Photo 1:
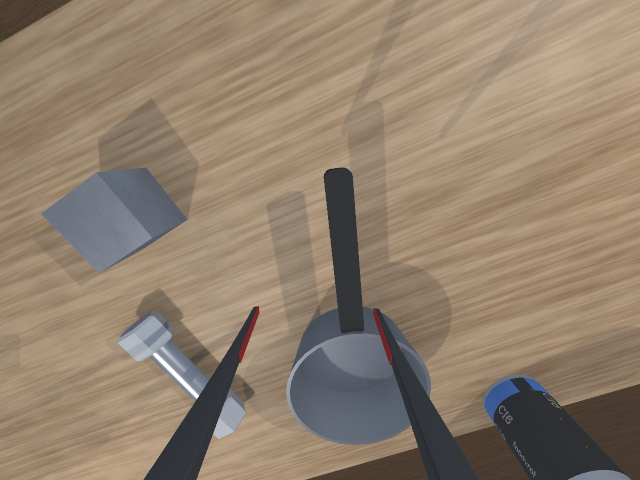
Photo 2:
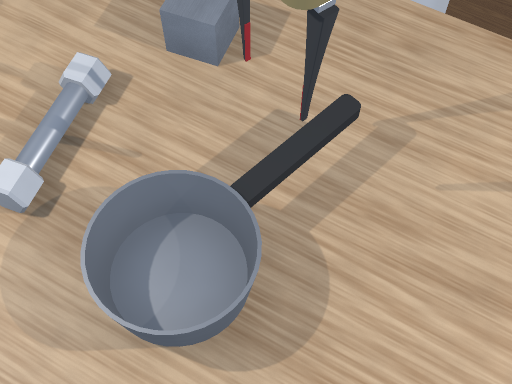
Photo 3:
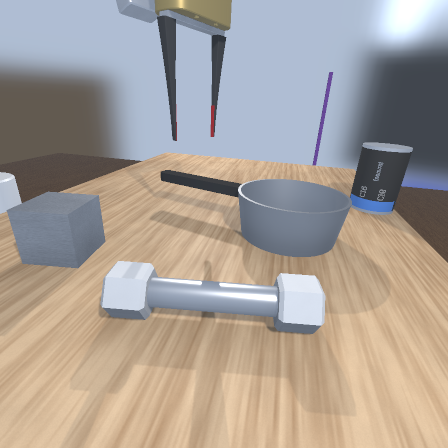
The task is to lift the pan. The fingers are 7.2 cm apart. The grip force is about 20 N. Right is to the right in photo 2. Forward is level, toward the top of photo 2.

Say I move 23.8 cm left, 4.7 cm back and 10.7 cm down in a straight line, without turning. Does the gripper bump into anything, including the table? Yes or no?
Yes
